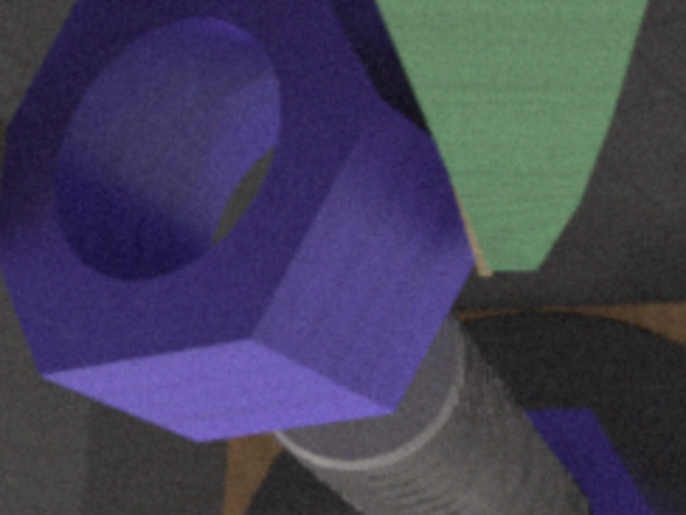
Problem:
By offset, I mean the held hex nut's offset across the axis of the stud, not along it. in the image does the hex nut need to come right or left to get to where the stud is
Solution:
left
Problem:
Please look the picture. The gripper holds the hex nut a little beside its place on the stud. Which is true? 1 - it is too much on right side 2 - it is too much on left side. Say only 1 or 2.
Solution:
1
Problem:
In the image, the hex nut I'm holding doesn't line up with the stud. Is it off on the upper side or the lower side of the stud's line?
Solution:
upper
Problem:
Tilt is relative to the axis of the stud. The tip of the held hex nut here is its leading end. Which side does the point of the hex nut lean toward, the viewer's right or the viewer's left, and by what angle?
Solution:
The viewer's right, 18°
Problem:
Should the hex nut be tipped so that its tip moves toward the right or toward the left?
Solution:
Its tip should move toward the left.
